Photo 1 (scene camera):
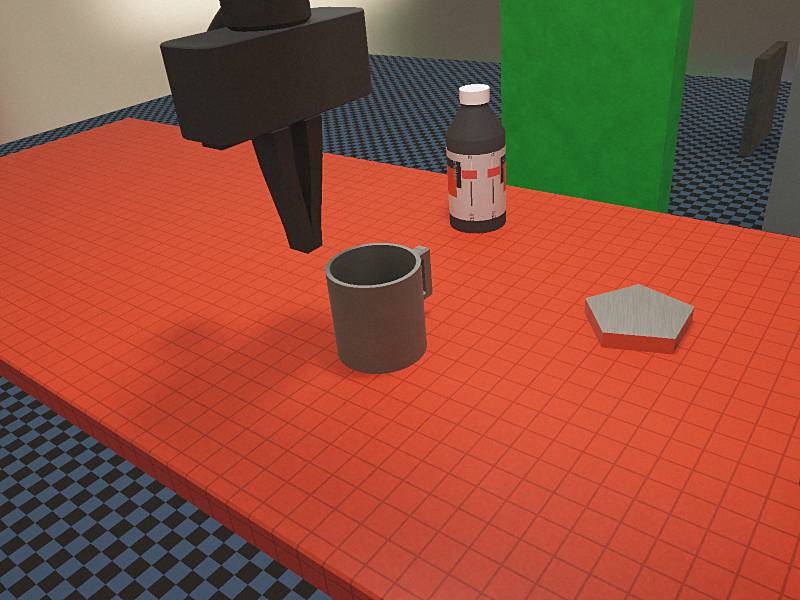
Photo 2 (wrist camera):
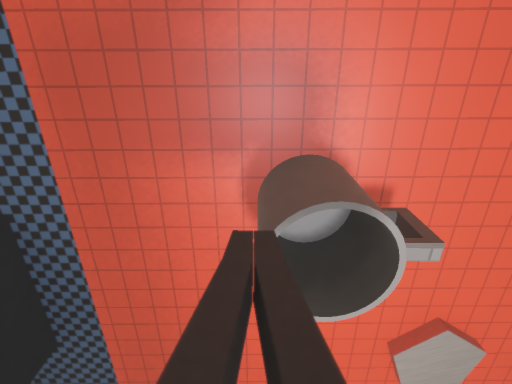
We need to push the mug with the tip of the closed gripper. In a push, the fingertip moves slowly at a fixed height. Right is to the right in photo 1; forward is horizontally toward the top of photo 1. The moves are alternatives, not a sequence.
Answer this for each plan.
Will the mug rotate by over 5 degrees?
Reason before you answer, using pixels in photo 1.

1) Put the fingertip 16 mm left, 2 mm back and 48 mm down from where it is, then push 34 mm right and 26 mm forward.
Center of mass: [383, 309]
Path: [295, 306] to [341, 286]
Looking along the push, its line passes 23 mm left of the center of mass.
Pushing on the left turns it clockwise.
Answer: Yes.

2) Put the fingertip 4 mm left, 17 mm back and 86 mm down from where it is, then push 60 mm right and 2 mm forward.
Center of mass: [383, 309]
Path: [315, 356] to [392, 350]
Looking along the push, its line passes 34 mm right of the center of mass.
Pushing on the right turns it counterclockwise.
Answer: Yes.

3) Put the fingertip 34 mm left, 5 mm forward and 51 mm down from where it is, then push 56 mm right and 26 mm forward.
Center of mass: [383, 309]
Path: [273, 306] to [347, 285]
Looking along the push, its line passes 22 mm left of the center of mass.
Pushing on the left turns it clockwise.
Answer: Yes.
